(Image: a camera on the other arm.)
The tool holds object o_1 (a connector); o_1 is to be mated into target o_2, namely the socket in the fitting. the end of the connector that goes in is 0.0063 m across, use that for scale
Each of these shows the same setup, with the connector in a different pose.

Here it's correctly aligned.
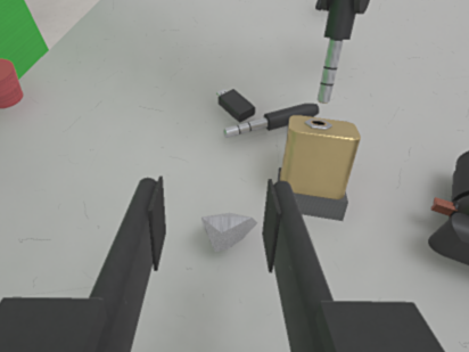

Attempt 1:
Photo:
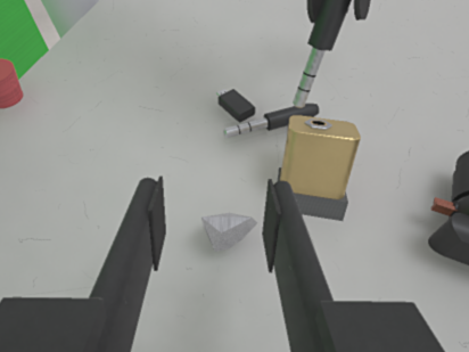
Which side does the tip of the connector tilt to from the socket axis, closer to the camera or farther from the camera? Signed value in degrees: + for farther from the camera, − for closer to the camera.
4
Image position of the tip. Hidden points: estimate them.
(297, 105)
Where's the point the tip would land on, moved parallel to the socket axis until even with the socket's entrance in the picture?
(295, 119)
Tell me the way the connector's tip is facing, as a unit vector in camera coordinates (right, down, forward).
[-0.21, 0.80, 0.57]
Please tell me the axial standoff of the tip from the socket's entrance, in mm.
7.5 mm

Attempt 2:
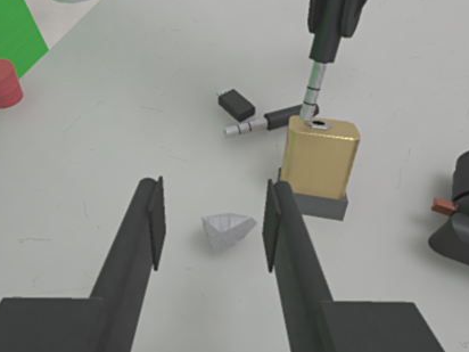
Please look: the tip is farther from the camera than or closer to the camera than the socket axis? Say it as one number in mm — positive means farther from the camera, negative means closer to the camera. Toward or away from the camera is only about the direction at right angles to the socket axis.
-4.1
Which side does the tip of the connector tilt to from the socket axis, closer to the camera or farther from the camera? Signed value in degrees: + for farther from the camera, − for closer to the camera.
1
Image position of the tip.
(304, 120)
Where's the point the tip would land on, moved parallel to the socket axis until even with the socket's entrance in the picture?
(304, 123)
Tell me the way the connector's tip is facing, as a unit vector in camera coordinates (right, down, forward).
[-0.13, 0.85, 0.52]
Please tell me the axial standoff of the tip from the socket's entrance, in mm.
1.7 mm

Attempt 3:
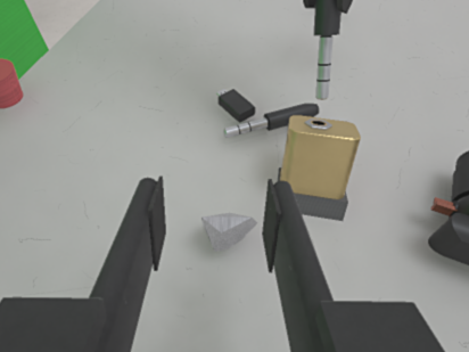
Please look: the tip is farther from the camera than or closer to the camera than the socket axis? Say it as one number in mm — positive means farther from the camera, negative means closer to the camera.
3.0
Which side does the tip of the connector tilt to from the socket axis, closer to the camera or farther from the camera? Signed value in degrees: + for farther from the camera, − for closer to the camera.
-2
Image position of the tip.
(321, 99)
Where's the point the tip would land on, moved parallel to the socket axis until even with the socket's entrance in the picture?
(317, 120)
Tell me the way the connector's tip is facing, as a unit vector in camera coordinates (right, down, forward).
[0.05, 0.91, 0.41]
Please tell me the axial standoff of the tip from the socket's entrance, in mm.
11.7 mm

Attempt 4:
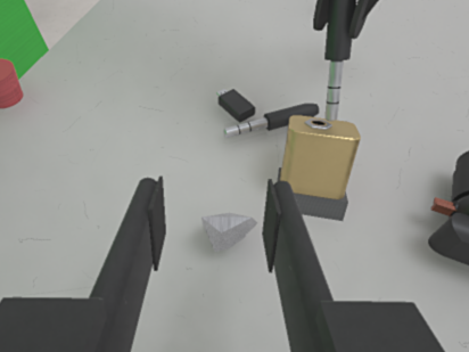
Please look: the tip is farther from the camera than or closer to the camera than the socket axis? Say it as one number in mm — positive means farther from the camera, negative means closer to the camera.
2.9
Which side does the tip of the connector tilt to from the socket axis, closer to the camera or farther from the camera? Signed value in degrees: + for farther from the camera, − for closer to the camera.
-2
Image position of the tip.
(330, 120)
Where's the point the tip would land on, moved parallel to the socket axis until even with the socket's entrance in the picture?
(330, 123)
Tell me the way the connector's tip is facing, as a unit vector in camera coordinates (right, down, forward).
[0.04, 0.91, 0.42]
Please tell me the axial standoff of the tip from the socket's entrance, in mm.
1.6 mm

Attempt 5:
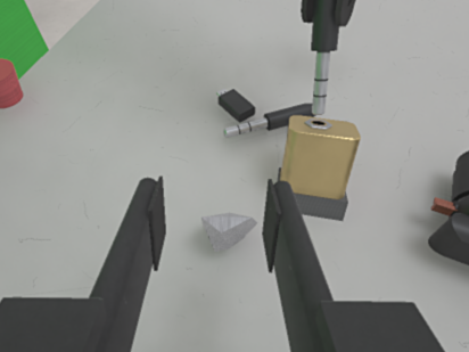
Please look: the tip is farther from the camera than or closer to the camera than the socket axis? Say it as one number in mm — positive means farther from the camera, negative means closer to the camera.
-3.7
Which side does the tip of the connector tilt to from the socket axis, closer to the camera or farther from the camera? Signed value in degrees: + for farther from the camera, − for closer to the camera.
-1
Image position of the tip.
(318, 113)
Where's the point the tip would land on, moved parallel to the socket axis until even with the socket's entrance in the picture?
(315, 125)
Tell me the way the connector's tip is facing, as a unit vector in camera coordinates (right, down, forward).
[0.04, 0.90, 0.44]
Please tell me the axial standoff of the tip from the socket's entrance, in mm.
5.9 mm

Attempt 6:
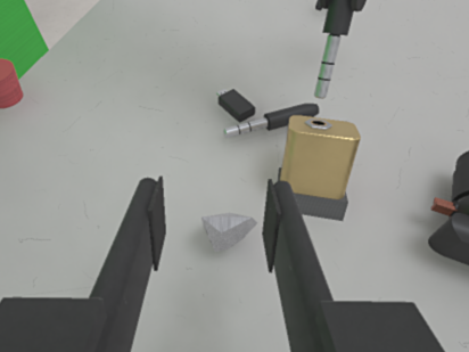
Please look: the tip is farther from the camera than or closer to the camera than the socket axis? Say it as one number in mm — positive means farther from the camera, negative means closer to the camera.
3.2
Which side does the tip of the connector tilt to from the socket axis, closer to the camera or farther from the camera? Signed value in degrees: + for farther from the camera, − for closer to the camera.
-6
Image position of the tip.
(319, 97)
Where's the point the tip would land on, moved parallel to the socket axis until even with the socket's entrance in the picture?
(314, 120)
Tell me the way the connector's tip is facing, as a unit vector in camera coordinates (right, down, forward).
[-0.12, 0.91, 0.40]
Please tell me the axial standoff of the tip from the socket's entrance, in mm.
12.1 mm

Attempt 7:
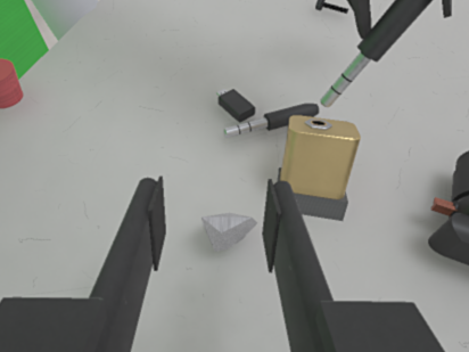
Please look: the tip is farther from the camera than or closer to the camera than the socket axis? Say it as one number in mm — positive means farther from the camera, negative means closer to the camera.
2.5
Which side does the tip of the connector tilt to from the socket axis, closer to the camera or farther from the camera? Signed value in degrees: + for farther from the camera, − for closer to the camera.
6
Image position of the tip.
(323, 104)
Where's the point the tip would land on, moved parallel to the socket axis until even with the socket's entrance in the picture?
(320, 121)
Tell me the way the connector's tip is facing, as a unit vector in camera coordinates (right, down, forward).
[-0.47, 0.64, 0.61]
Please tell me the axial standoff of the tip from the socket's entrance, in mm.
9.2 mm
